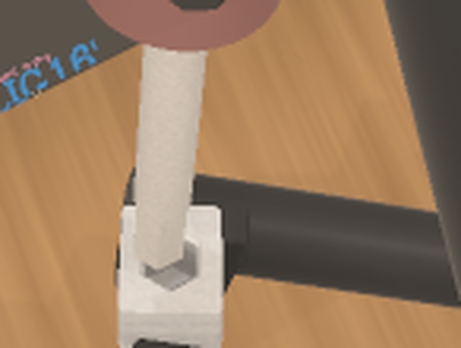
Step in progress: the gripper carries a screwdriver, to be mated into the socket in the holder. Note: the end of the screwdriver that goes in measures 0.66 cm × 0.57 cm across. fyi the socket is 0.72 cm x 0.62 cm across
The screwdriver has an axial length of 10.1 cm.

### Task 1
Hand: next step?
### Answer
Tilt the screwdriver's rear end 3° left, pivoting on its tip. Move the screwdriver 1.5 mm right. Then push it straight in.

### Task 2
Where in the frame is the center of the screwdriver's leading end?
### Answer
(158, 245)

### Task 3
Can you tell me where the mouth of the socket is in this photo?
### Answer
(170, 257)

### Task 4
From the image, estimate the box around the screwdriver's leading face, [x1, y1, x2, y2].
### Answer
[133, 221, 182, 271]

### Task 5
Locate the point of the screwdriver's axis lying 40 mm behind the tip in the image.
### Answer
(177, 22)

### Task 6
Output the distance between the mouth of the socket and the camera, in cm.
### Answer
18.2 cm

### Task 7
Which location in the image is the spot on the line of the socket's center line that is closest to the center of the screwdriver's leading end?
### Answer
(170, 243)

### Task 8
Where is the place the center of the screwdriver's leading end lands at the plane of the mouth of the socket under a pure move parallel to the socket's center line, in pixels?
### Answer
(158, 259)

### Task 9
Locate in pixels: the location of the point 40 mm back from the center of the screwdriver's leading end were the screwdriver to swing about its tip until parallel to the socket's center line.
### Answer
(156, 20)
